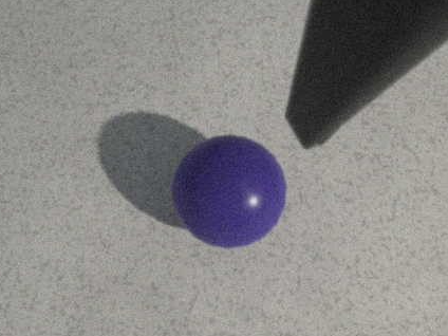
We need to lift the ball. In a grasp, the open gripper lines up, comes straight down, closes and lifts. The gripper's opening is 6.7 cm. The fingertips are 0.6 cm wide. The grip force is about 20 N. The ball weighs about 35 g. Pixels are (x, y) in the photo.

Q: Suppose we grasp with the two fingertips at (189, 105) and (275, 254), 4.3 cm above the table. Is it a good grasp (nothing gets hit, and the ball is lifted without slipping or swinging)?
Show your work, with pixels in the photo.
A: Way in: clear.
The fingers overlap it by 0.5 cm from their tips.
They meet a corner or a slope.
That's too steep for friction to hold.
Answer: No
